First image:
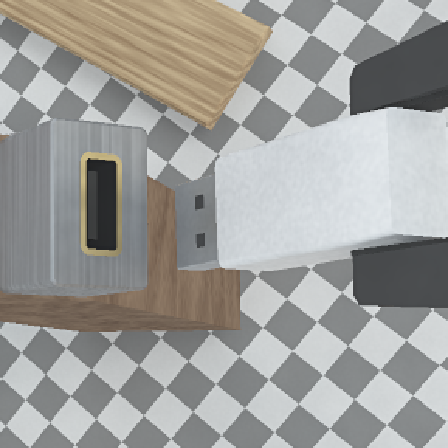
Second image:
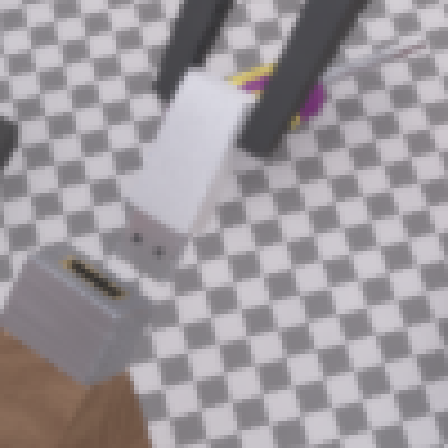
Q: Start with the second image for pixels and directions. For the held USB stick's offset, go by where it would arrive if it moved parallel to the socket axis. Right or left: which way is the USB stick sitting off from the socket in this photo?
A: right
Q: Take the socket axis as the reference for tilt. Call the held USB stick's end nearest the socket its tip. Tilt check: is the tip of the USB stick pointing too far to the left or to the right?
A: right
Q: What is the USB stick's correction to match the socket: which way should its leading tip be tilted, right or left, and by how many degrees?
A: Left, 2 degrees
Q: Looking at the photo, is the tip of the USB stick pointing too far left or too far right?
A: It's pointing too far right.
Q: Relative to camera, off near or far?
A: Far
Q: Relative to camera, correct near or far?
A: Near
